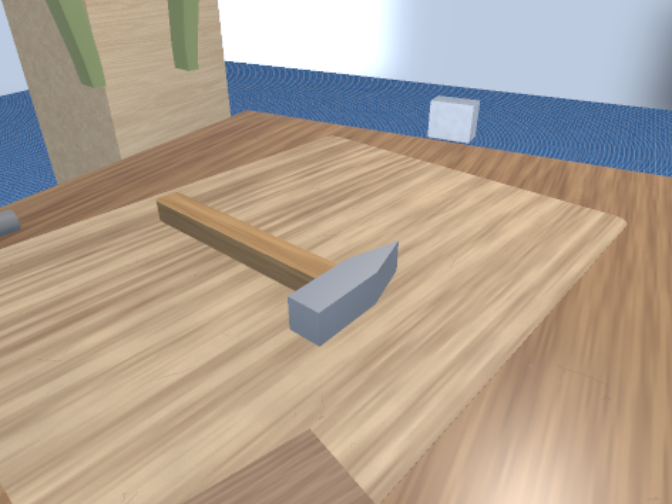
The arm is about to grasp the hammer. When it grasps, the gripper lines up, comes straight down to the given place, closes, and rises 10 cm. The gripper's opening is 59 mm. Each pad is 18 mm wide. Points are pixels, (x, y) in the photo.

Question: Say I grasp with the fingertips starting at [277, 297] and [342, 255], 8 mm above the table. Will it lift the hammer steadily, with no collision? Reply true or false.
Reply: true
